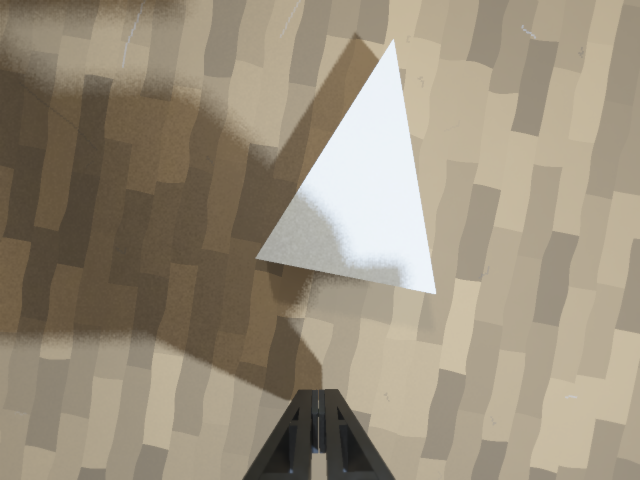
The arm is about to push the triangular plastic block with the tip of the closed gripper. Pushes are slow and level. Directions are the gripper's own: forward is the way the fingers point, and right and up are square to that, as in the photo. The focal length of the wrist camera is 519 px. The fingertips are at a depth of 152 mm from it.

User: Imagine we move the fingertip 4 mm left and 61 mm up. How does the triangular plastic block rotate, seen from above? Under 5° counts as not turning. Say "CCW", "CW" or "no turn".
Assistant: CW

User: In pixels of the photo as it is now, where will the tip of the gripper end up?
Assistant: (302, 199)

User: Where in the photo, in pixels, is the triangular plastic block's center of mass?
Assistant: (358, 199)
